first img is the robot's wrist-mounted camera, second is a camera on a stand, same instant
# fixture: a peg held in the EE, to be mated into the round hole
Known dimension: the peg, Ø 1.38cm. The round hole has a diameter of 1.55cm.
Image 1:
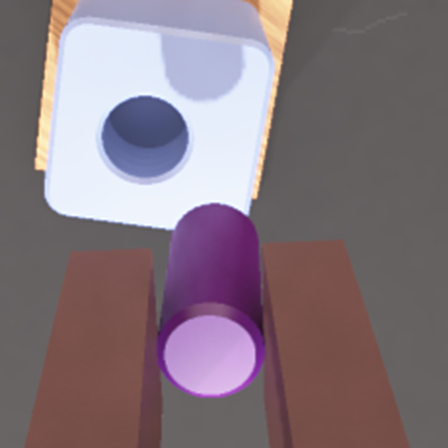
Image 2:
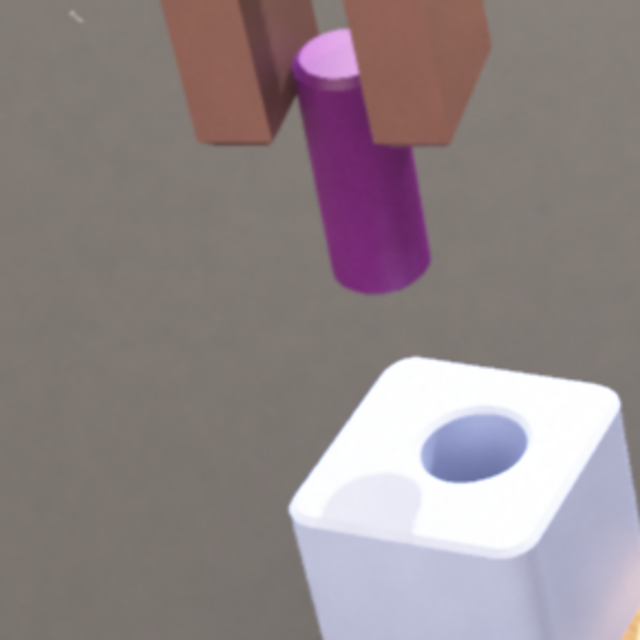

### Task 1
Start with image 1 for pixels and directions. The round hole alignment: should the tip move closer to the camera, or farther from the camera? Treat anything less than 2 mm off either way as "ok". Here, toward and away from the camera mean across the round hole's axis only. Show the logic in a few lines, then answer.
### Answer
Image 1: tip at [215, 240], round hole at [144, 139]
Image 2: tip at [382, 269], round hole at [472, 443]
Let g be the gap along the axis, d the offset away from image 1's camera, and s the offset to the right in image 1
s ≈ 12.0 mm
In image 1 it looks 14.6 mm out along the axis: 0.32 g + 0.94 d - 0.1 s = 14.6
In image 2 it looks 26.5 mm out along the axis: 0.78 g + 0.57 d + 0.27 s = 26.5
Solving: g = 23.3 mm, d = 8.9 mm
Answer: Closer
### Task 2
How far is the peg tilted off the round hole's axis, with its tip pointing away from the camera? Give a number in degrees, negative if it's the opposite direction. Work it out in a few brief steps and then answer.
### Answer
Tip at [215, 240]
30 mm back along its center line: [211, 330]
If it were straight, that would be at [220, 335]
The difference has a component of 4.7 px closer to the camera
At about 6.61 px/mm, that's 4.7 / 6.61 = 0.7 mm
Its back end leans asin(0.7 / 30) = 1° that way, so its tip points farther from the camera
Answer: 1
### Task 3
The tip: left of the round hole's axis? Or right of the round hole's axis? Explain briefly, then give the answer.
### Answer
Tip at [215, 240], round hole at [144, 139]
Gap along the axis ≈ 23.6 mm
Pushed straight in, it lands at [211, 186]
Its miss has a component of 67.6 px right
Scale that way ≈ 5.63 px/mm
Offset = 67.6 / 5.63 = 12.0 mm
Answer: Right
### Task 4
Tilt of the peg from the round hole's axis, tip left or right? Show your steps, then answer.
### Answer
Tip at [215, 240]
30 mm back along its center line: [211, 330]
If it were straight, that would be at [220, 335]
The difference has a component of 9.7 px left
At about 7.61 px/mm, that's 9.7 / 7.61 = 1.3 mm
Its back end leans asin(1.3 / 30) = 2° that way, so its tip points right
Answer: Right
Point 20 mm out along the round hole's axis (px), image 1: [140, 179]
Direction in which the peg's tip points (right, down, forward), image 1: [0.06, -0.40, 0.91]
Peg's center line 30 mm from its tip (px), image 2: [350, 94]
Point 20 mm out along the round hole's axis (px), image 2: [449, 332]
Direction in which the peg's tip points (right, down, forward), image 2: [0.03, 0.80, 0.60]
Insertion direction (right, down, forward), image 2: [0.07, 0.81, 0.58]
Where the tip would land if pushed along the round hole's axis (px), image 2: [411, 399]
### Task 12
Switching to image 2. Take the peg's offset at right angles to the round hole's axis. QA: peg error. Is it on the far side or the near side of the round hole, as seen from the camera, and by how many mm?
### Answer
Far side, 13.0 mm
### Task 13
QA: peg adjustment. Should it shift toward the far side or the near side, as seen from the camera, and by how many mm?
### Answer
Near side, 13.0 mm
